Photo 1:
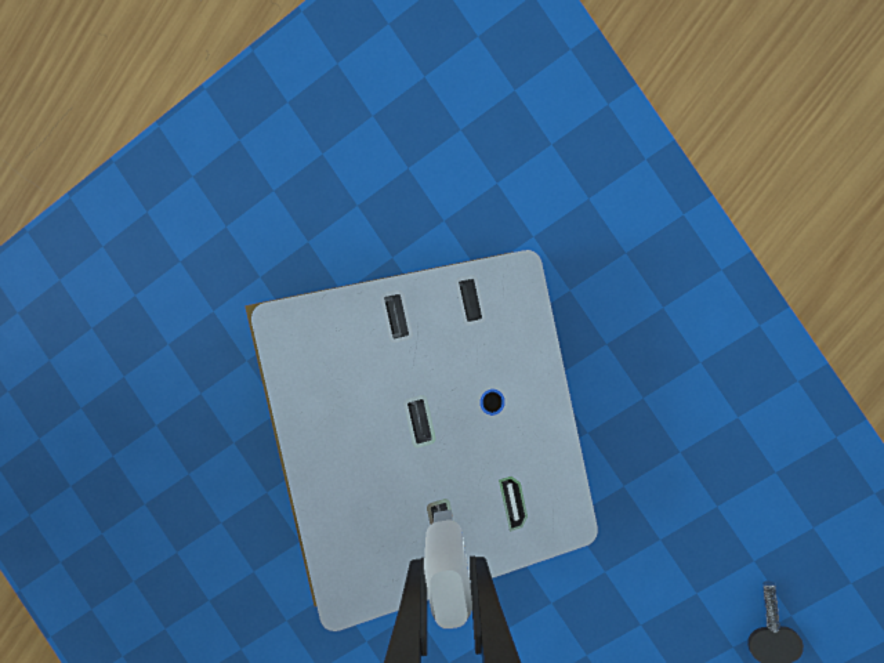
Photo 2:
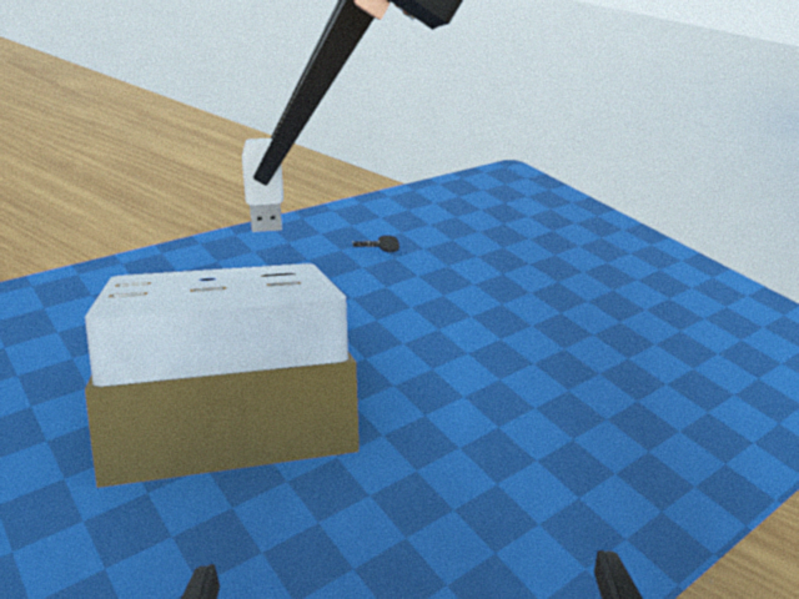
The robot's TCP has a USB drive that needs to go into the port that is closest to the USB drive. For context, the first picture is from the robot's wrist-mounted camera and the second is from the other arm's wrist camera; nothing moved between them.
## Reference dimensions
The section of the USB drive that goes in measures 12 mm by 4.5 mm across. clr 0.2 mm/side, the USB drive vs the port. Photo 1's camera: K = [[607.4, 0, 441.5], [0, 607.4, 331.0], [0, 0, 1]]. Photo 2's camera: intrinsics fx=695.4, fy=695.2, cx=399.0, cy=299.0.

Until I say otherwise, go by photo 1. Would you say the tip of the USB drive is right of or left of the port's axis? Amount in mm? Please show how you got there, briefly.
Leading end at (446, 534), port at (442, 525)
Gap along the axis ≈ 24.1 mm
Pushed straight in, it lands at (424, 508)
Its miss has a component of 17.8 px left
Scale that way ≈ 3.36 px/mm
Offset = 17.8 / 3.36 = 5.3 mm
Answer: left, 5.3 mm
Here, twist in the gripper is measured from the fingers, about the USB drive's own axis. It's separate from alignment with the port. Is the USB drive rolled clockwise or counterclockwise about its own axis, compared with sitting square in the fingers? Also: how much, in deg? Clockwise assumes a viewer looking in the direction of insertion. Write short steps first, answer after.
Across its leading end, its midline runs from (437, 535) to (455, 532)
Square in the fingers, that would run from (437, 534) to (455, 534)
So it's rolled about 7° counterclockwise
Answer: counterclockwise, 7 degrees
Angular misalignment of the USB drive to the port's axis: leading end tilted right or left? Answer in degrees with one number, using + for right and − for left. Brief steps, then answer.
Leading end at (446, 534)
30 mm back along its center line: (448, 585)
If it were straight, that would be at (485, 580)
The difference has a component of 35.6 px left
At about 4.77 px/mm, that's 35.6 / 4.77 = 7.5 mm
Its back end leans asin(7.5 / 30) = 14° that way, so its leading end points right
Answer: 14
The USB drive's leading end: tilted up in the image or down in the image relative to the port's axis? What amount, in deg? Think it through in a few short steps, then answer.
Leading end at (446, 534)
30 mm back along its center line: (448, 585)
If it were straight, that would be at (485, 580)
The difference has a component of 3.2 px down in the image
At about 4.98 px/mm, that's 3.2 / 4.98 = 0.6 mm
Its back end leans asin(0.6 / 30) = 1° that way, so its leading end points up in the image
Answer: up, 1 degree
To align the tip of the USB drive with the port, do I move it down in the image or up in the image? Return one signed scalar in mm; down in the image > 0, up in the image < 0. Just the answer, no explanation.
5.1
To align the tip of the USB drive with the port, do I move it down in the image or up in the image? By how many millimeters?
down, 5.1 mm
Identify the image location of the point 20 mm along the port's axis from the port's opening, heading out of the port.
(462, 547)
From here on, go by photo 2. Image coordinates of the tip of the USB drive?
(266, 229)
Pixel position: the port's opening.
(283, 283)
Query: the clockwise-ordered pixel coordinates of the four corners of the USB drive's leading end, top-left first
(251, 228), (281, 226), (282, 230), (252, 232)
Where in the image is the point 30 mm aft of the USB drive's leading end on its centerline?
(261, 157)
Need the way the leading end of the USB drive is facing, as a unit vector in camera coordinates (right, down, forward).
[-0.02, 0.89, 0.45]
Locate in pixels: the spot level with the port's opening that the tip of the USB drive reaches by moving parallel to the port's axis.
(270, 286)
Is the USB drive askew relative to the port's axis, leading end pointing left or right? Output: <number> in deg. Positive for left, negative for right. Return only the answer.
-1
